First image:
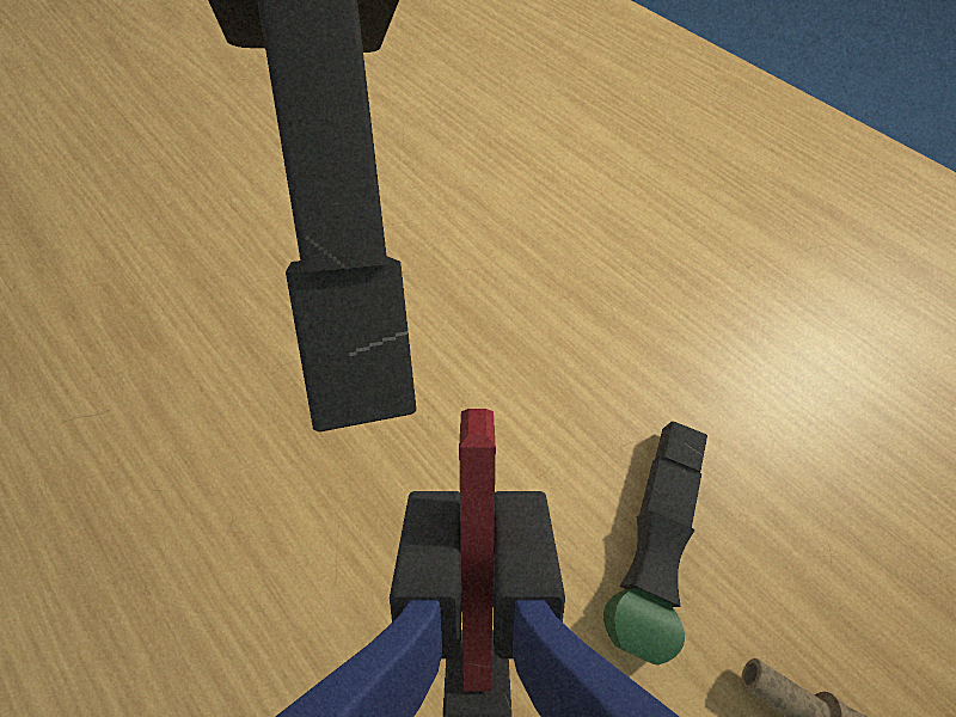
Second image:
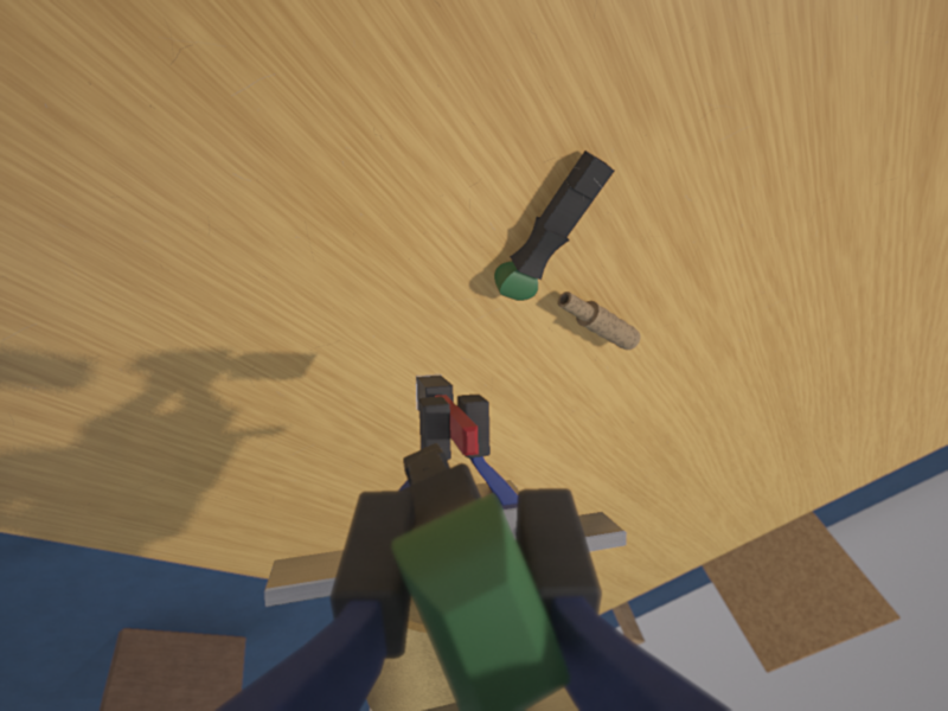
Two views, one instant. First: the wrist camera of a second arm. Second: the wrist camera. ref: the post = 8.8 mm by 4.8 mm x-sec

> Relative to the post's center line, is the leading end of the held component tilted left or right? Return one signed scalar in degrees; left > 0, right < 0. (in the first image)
-2
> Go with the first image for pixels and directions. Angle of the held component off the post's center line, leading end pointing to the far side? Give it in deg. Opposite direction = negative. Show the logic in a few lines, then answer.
If it were straight, the held component would be seen about 61° from end-on
It's seen about 69° from end-on
Its back end leans 69 - 61 = 8° to the far side, so its leading end points to the near side
Answer: -8
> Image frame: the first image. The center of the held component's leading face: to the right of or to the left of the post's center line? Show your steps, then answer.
Leading end at (360,399), post at (477,420)
Gap along the axis ≈ 6.8 mm
Pushed straight on, it lands at (366,446)
Its miss has a component of 112.3 px left
Scale that way ≈ 7.7 px/mm
Offset = 112.3 / 7.7 = 14.6 mm
Answer: Left
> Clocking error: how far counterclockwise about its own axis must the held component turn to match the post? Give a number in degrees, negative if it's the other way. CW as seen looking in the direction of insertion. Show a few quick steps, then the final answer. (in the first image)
Across its leading end, its midline runs from (312,408) to (405,391)
Matched to the post, that would run from (315,402) to (405,397)
So it's rolled about 19° counterclockwise
Answer: -19
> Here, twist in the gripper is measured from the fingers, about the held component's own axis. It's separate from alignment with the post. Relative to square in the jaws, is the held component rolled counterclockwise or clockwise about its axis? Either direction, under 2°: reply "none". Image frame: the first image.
Counterclockwise
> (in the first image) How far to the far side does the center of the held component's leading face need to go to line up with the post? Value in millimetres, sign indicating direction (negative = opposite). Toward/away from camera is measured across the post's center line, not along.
+4.0
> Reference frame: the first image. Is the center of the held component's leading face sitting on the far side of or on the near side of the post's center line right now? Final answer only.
Near side
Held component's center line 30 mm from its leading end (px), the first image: (321,125)
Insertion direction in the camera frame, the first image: [0.00, 0.91, 0.41]
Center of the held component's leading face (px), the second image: (429,474)
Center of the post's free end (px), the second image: (471,442)
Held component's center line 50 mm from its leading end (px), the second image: (453,535)
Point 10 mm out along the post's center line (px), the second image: (479,452)
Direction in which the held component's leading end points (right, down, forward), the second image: [-0.18, 0.06, 0.98]
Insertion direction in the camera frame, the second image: [-0.24, -0.08, 0.97]
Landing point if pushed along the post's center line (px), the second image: (426,466)
